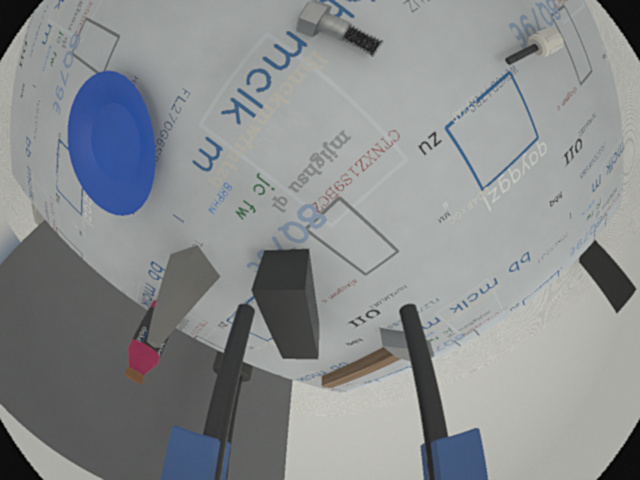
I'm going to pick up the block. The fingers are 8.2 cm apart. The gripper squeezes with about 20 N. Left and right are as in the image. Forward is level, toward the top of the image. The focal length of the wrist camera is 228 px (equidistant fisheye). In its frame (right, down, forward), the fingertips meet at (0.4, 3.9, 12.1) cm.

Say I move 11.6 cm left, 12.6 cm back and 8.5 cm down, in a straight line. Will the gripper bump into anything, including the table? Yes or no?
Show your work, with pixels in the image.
Path of the gripper's tip: (327, 311) to (233, 310)
Height above the table: 10.3 cm to 1.8 cm
After 10.9 cm, a finger hits the block at (305, 317).
Answer: Yes
